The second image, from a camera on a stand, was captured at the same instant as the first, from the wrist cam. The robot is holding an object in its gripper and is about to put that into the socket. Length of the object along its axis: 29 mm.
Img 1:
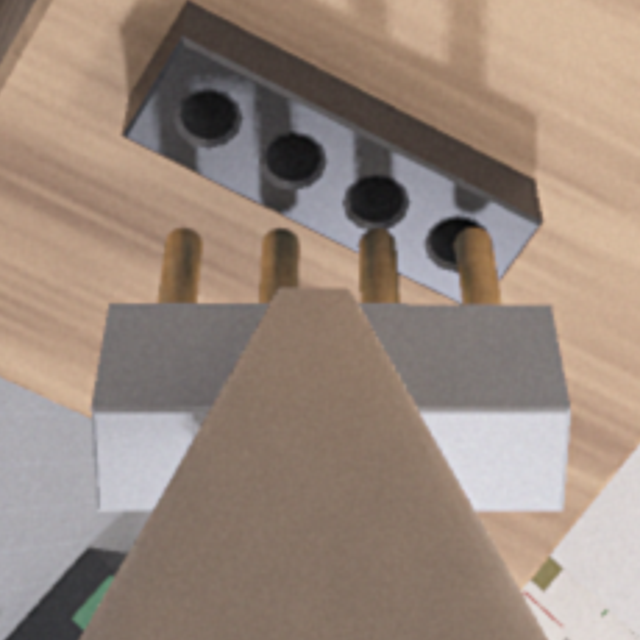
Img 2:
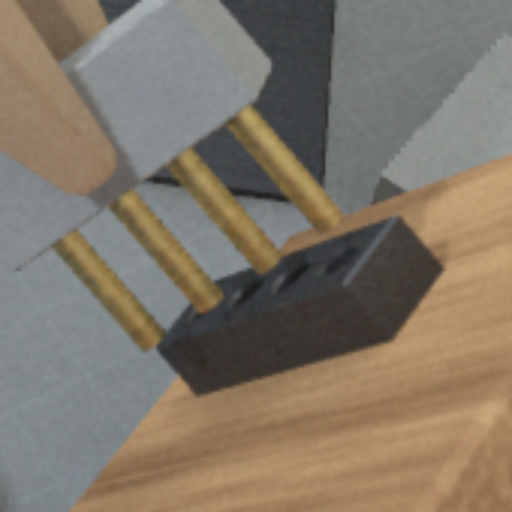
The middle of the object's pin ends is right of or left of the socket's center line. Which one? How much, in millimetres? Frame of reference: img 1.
Left, 1 mm

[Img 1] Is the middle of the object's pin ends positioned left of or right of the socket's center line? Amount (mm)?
Left, 1 mm

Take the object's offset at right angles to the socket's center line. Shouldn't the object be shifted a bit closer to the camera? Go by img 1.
Yes

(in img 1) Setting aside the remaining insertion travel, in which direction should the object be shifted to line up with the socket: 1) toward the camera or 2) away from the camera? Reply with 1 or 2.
1

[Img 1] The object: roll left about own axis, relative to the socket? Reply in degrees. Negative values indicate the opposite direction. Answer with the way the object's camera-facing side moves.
+30

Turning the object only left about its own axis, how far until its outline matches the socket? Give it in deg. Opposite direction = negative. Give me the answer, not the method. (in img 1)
-30

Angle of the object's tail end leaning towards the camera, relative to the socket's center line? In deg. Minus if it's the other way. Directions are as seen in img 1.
0

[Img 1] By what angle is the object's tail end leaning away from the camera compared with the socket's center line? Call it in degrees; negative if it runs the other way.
0
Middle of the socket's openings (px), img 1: (334, 182)
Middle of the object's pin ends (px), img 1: (329, 243)
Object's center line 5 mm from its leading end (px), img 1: (329, 276)
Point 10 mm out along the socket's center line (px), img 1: (335, 246)
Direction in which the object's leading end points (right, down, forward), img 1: [0.00, -0.45, 0.89]
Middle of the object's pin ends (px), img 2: (240, 283)
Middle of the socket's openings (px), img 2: (269, 282)
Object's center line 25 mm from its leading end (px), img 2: (81, 98)
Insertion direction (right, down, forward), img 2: [0.65, 0.76, 0.08]
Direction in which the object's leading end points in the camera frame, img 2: [0.65, 0.76, 0.08]
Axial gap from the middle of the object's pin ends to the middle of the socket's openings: 3 mm
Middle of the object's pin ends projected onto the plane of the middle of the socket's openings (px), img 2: (258, 304)
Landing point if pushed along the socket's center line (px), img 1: (329, 225)
